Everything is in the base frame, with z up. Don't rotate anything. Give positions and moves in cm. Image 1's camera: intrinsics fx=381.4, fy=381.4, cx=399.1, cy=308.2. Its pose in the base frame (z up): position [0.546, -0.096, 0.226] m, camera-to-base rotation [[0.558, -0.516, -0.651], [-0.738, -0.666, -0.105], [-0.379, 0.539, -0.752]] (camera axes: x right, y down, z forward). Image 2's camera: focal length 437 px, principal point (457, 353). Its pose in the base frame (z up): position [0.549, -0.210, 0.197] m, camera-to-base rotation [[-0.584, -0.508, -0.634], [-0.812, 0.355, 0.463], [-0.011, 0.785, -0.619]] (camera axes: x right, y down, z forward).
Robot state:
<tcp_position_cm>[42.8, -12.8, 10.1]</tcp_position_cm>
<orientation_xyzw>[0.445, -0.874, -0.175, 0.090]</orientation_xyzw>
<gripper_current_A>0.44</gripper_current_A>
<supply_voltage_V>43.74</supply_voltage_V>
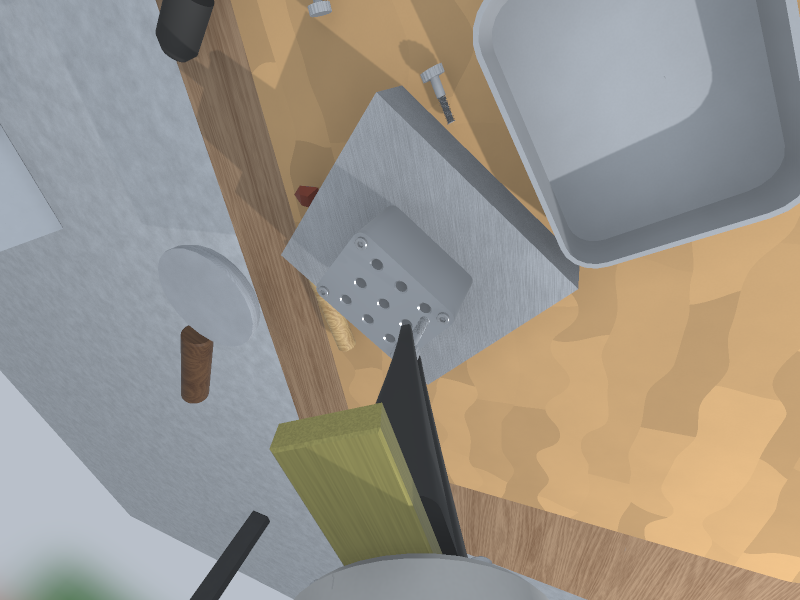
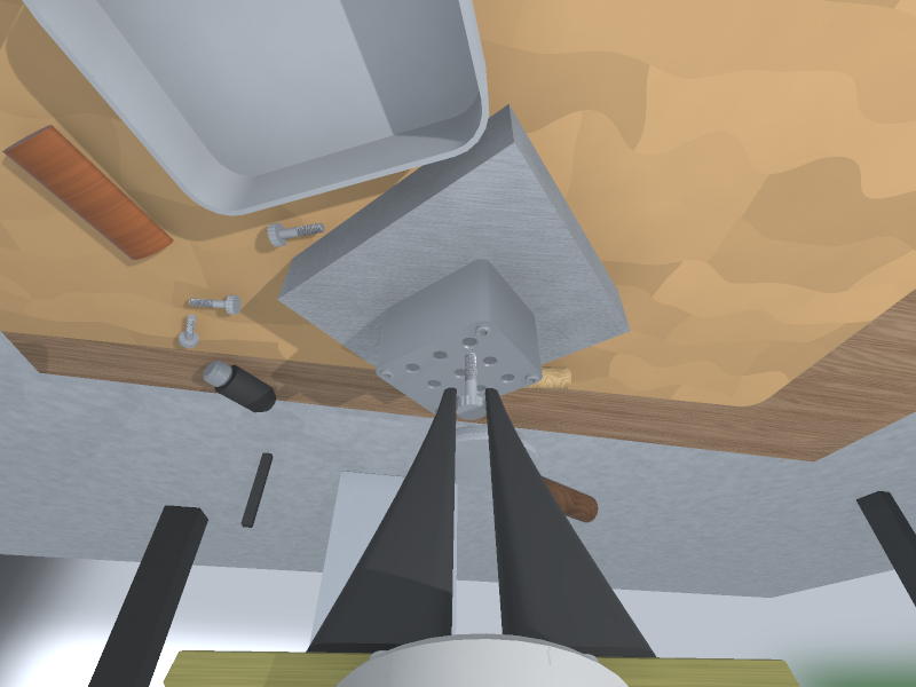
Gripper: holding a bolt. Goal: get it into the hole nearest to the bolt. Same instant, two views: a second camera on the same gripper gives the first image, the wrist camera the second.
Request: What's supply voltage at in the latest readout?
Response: 43.74 V
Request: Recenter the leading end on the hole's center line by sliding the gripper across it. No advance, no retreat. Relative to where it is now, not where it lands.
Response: [-0.3, 0.2, 0.0]
